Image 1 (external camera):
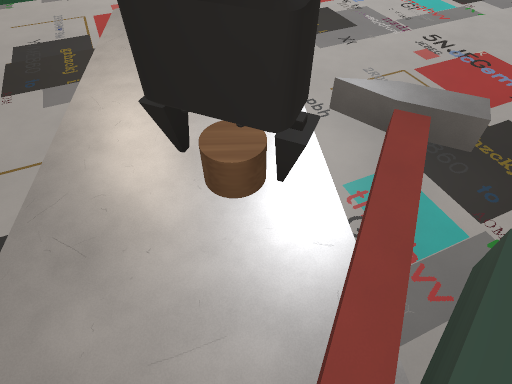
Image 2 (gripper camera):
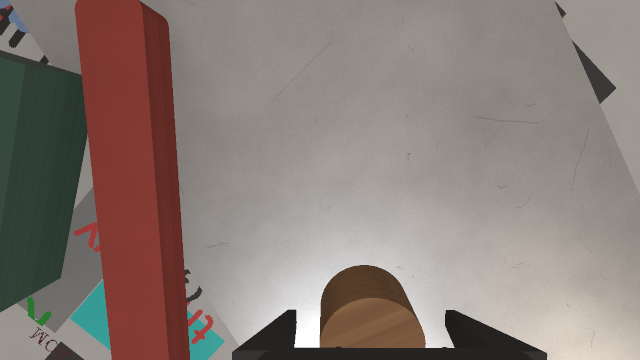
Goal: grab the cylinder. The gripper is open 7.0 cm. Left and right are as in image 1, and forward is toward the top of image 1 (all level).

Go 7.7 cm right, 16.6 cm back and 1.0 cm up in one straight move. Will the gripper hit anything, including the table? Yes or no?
Yes
